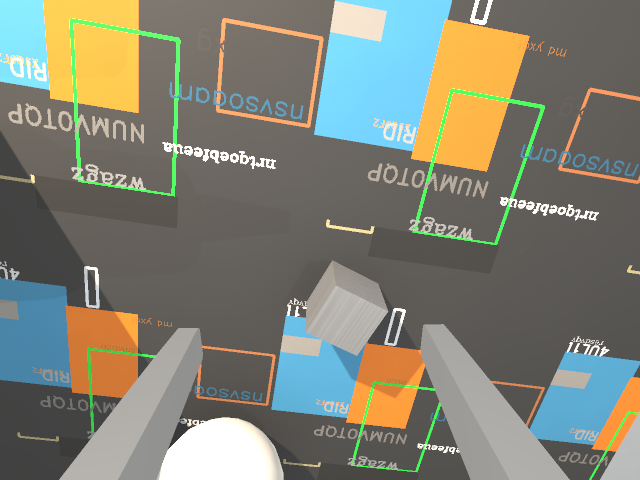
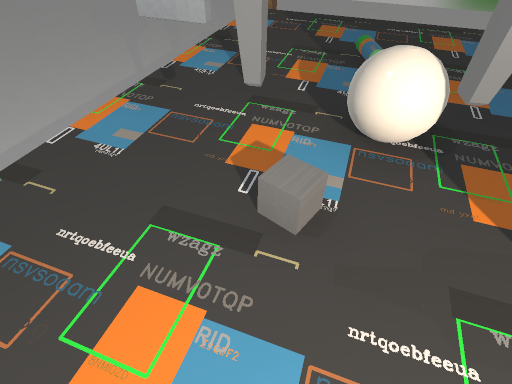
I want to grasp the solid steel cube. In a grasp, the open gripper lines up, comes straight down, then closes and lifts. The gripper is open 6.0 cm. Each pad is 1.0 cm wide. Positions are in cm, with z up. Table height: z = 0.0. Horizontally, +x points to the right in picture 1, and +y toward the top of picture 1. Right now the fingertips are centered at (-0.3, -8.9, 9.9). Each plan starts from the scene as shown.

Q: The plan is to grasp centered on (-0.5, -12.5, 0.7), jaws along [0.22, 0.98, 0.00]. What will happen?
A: It slips out as the fingers close.

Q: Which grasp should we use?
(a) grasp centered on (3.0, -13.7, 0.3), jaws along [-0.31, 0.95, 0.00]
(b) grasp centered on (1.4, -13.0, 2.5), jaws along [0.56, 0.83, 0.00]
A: (b)

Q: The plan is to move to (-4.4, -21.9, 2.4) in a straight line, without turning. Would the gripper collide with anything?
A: Yes.

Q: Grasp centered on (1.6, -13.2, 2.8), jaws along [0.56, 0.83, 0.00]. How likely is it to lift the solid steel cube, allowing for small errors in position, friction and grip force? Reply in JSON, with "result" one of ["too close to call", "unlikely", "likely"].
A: {"result": "too close to call"}

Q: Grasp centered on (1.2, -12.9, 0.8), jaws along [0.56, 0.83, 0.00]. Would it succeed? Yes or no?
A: Yes

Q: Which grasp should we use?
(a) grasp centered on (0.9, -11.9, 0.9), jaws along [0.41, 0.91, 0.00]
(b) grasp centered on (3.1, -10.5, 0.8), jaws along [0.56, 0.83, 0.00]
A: (a)

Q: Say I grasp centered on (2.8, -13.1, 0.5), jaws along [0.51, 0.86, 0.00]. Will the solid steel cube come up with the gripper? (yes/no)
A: yes

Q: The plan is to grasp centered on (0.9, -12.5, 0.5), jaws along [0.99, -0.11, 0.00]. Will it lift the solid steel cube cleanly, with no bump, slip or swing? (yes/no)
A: yes

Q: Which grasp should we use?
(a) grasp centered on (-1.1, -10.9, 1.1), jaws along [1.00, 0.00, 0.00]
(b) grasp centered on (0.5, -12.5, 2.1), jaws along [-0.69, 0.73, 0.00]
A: (b)
